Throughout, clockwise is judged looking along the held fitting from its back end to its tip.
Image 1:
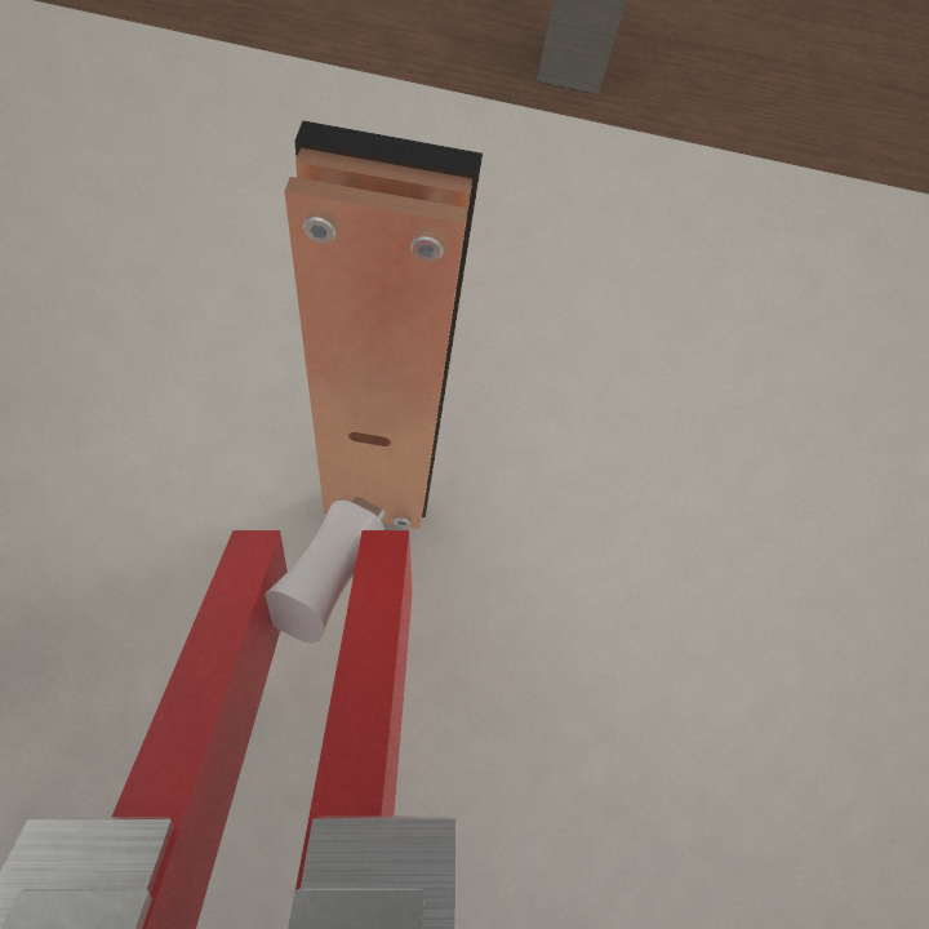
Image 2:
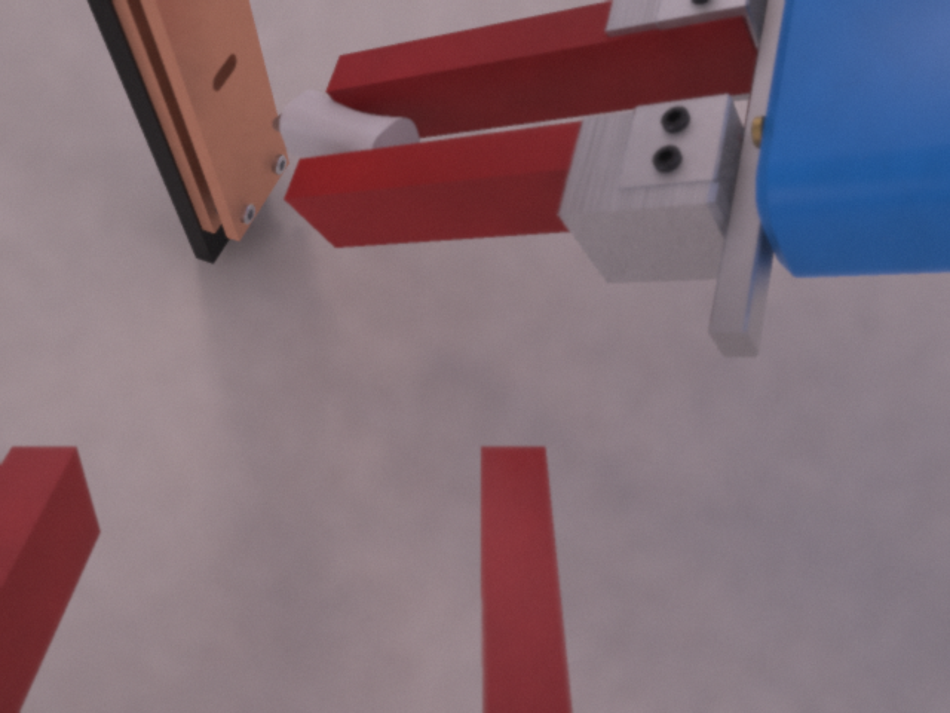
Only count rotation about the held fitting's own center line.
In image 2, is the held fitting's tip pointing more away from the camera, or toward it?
away
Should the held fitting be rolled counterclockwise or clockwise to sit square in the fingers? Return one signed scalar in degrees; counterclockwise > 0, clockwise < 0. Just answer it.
16.7
